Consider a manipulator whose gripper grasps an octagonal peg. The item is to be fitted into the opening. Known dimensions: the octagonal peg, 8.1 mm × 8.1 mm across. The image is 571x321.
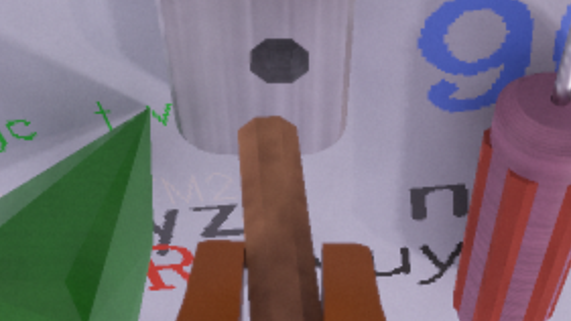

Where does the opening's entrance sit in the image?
(279, 61)
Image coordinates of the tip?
(267, 135)
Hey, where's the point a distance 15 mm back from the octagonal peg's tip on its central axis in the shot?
(276, 225)
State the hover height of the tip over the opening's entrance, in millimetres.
16.1
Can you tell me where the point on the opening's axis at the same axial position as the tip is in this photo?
(276, 138)
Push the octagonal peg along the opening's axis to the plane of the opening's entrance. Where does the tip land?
(270, 58)
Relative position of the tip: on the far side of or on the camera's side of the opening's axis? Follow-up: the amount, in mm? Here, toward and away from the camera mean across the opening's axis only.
0.6 mm to the camera's side
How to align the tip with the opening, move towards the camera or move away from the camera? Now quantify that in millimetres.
0.6 mm away
